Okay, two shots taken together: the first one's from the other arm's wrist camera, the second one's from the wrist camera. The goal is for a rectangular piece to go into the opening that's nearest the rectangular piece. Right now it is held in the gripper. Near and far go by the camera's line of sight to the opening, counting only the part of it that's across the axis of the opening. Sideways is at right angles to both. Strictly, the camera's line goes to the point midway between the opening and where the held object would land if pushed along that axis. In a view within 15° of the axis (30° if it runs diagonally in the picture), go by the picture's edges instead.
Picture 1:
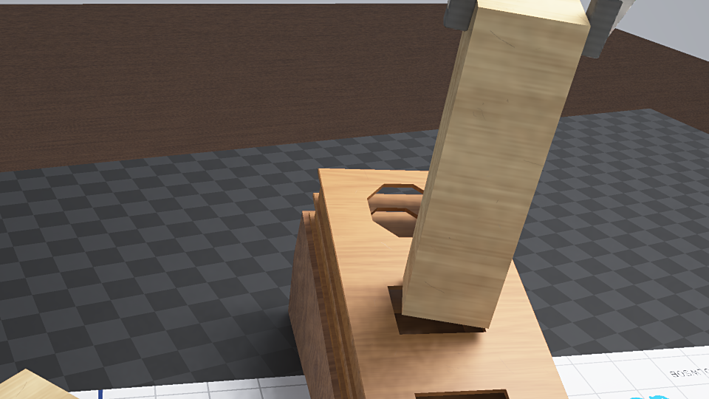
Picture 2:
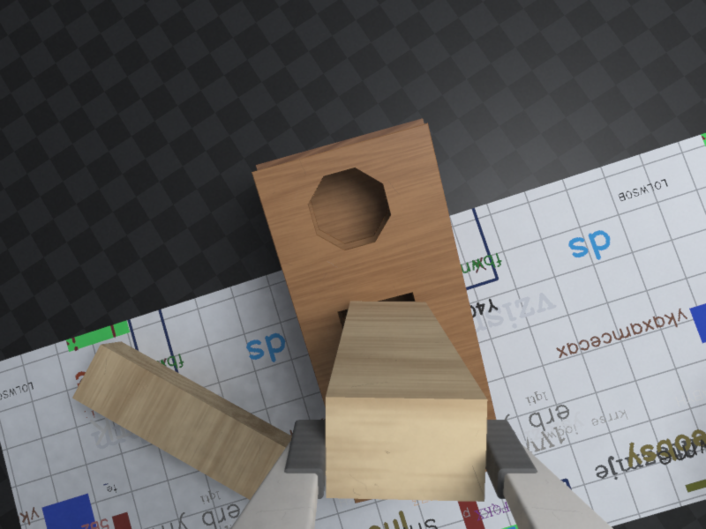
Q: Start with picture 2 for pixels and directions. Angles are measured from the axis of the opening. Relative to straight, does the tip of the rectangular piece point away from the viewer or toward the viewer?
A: away
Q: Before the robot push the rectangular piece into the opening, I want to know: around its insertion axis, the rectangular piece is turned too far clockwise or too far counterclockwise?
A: Too far clockwise
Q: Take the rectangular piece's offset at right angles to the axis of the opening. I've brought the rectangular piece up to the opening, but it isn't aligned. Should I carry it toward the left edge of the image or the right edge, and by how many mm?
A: The left edge, 2.9 mm
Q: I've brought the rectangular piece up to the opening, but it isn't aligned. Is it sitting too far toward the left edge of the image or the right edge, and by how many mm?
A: The right edge, 2.9 mm
